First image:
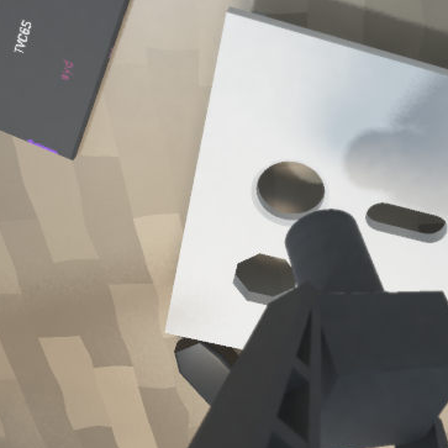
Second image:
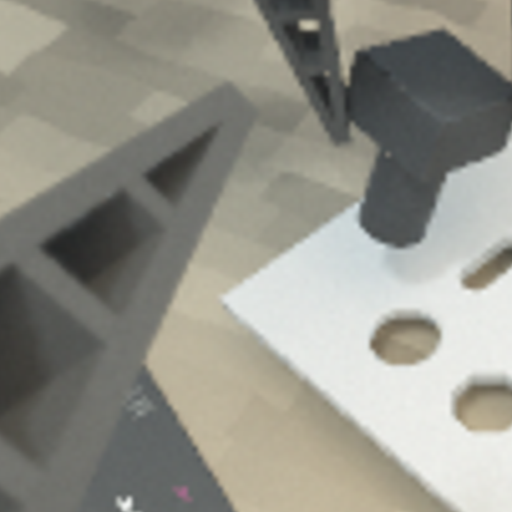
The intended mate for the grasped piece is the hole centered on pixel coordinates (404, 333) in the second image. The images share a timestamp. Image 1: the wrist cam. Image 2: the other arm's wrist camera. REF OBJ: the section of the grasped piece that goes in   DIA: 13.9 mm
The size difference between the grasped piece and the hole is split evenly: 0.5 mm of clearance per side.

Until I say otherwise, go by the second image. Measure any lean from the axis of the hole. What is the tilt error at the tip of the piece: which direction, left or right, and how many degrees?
Left, 21°

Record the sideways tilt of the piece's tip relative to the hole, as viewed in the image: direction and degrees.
Left, 21°

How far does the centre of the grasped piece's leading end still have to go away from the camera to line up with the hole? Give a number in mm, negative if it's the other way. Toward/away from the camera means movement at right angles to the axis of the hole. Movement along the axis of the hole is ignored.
-10

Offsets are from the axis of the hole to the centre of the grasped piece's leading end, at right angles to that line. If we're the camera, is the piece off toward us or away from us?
away from us

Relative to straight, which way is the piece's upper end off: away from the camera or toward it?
Its upper end is off away from the camera.

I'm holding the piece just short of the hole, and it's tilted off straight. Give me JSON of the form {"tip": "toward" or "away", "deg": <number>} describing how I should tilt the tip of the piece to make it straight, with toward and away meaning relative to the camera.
{"tip": "away", "deg": 6}
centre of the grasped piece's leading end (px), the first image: (321, 236)
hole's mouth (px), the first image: (290, 194)
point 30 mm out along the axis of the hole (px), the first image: (276, 280)
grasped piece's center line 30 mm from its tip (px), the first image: (370, 372)
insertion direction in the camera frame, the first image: [0.00, -0.55, 0.83]
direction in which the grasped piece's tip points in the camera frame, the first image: [-0.29, -0.69, 0.66]
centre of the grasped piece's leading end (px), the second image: (392, 223)
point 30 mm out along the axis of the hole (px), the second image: (390, 239)
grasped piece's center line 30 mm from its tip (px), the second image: (432, 102)
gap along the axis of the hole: 24 mm
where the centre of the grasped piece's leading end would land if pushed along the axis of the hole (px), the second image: (403, 297)
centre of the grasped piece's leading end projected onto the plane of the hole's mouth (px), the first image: (327, 172)
